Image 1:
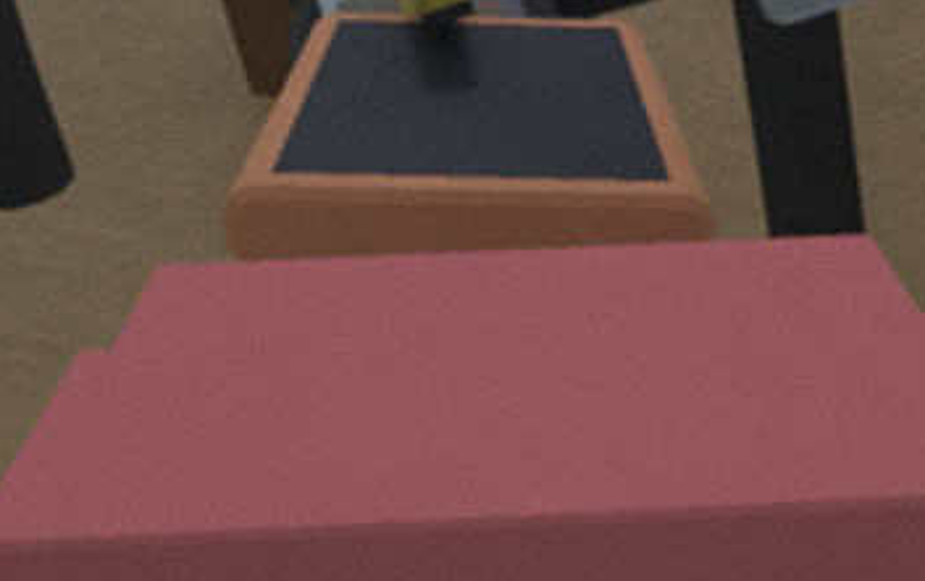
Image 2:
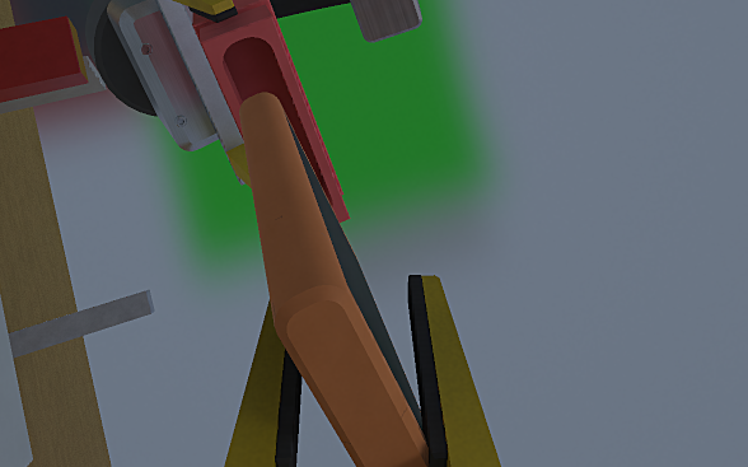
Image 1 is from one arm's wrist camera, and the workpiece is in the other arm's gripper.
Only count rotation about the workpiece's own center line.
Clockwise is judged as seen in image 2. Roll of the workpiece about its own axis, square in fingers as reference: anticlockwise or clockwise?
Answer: anticlockwise
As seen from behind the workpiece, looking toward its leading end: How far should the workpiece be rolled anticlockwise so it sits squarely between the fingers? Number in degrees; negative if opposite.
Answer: -21
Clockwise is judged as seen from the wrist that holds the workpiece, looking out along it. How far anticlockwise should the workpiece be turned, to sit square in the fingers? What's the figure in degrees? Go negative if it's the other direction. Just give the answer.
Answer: -21
